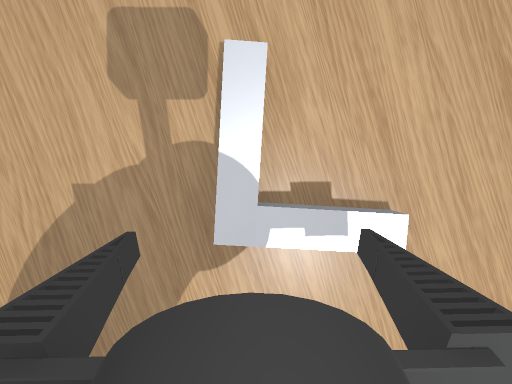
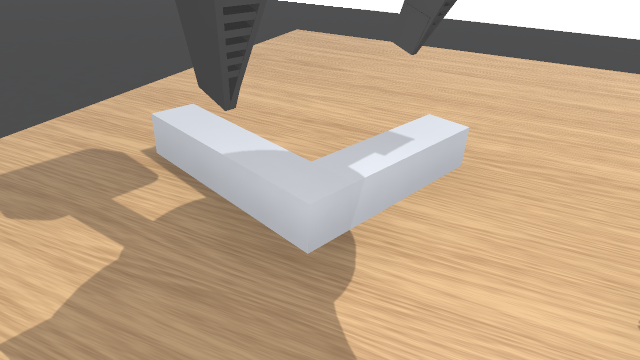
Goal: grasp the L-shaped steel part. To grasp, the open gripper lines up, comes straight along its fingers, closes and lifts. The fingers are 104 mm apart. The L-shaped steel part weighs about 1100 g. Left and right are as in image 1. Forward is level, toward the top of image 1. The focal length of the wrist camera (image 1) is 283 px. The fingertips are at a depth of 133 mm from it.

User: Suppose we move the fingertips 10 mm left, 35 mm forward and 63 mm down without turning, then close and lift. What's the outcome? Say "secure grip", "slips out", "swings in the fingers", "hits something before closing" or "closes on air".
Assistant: secure grip
